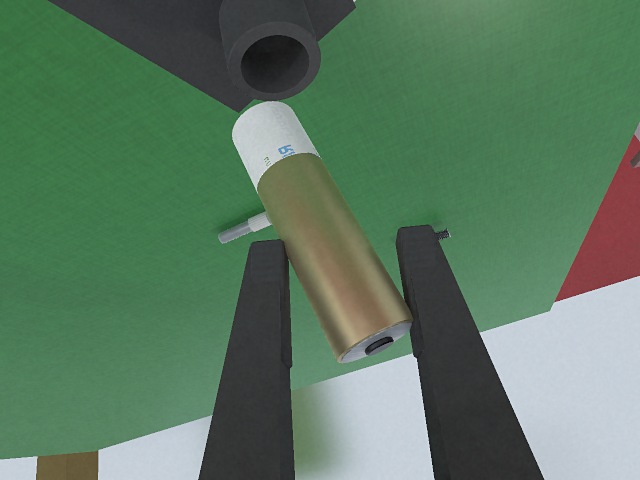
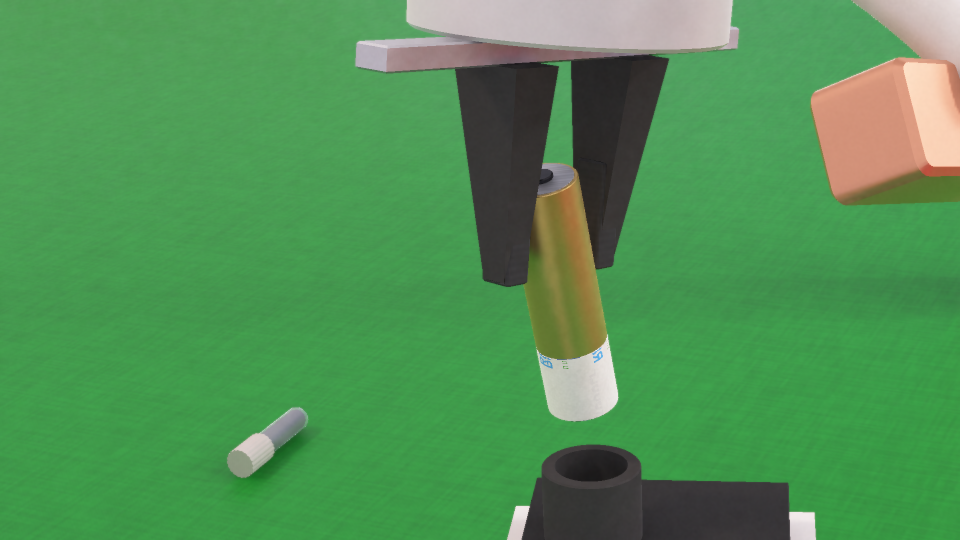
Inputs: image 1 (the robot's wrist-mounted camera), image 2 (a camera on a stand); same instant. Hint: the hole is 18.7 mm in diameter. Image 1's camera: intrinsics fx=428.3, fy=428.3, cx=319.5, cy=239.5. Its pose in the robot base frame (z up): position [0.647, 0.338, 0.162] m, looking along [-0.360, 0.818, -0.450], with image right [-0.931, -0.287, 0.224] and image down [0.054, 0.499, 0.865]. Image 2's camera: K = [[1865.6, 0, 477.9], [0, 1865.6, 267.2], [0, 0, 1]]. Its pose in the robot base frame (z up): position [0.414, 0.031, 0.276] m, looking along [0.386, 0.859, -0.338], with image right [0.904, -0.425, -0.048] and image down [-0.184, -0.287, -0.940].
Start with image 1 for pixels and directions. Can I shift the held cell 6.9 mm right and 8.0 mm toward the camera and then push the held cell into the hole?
No. Tilt the held cell's back end 12° left, pivoting on its leading end. Then make that move, and slide it straight in.
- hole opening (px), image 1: (275, 66)
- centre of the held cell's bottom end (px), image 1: (264, 127)
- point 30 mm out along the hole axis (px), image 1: (297, 152)
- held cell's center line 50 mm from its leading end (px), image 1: (345, 282)
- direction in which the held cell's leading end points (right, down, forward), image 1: [-0.42, -0.80, 0.43]
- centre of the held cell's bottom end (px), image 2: (583, 402)
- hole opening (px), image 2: (591, 465)
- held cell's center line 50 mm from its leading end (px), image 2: (551, 233)
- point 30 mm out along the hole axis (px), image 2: (587, 356)
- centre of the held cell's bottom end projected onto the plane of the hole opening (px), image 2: (584, 447)
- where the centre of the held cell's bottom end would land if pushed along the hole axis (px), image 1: (256, 94)
